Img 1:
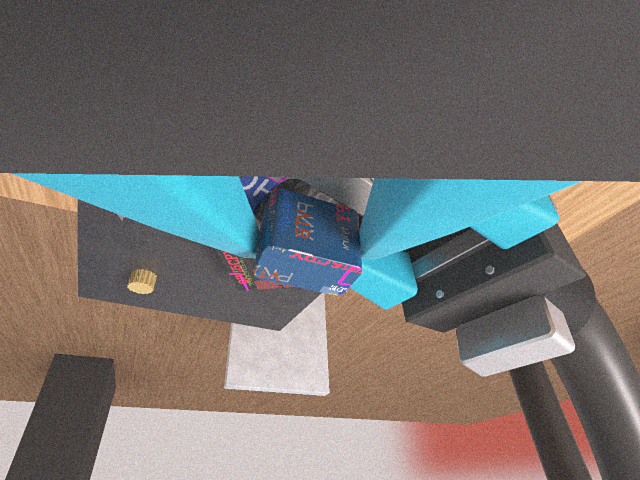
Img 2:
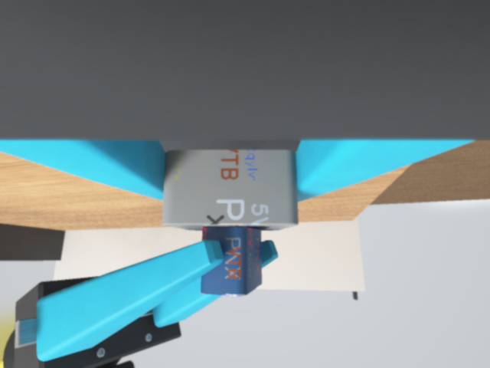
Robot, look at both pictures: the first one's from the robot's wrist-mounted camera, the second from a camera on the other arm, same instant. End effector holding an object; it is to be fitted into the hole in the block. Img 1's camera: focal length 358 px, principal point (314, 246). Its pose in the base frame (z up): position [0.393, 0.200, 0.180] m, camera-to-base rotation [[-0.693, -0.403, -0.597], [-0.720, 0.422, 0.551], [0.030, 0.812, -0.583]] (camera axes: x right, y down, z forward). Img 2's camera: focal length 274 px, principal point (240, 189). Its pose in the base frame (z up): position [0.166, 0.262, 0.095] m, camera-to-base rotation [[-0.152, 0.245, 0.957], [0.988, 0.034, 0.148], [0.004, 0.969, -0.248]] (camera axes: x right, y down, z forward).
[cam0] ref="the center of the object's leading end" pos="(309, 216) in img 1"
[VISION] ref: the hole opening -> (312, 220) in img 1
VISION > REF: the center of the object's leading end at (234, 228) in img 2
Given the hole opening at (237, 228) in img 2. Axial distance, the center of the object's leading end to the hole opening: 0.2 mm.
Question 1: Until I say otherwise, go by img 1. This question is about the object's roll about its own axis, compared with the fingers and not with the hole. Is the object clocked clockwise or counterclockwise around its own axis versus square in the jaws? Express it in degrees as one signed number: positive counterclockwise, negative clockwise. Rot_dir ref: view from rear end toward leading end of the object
-20.9
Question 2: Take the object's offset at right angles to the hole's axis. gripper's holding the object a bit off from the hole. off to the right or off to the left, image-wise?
to the left
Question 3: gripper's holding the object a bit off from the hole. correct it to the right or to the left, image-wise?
to the right
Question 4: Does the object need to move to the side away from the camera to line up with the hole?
Yes
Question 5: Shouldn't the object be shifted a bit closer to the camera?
No
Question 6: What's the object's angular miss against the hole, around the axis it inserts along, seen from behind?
16.4 degrees counterclockwise
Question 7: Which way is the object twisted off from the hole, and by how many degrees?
Counterclockwise, 16.4°
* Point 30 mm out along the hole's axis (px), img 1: (310, 278)
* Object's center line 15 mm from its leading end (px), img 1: (308, 243)
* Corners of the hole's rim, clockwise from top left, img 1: (288, 177), (371, 224), (331, 254), (253, 215)
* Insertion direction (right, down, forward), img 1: [0.02, -0.79, 0.62]
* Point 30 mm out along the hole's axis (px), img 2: (236, 289)
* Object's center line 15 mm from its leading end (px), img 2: (234, 258)
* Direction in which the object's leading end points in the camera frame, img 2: [0.00, -0.98, 0.18]
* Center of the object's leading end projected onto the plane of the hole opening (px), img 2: (234, 228)
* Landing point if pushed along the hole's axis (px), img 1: (309, 215)
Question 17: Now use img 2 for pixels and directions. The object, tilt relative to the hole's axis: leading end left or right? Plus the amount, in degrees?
Right, 0.1°
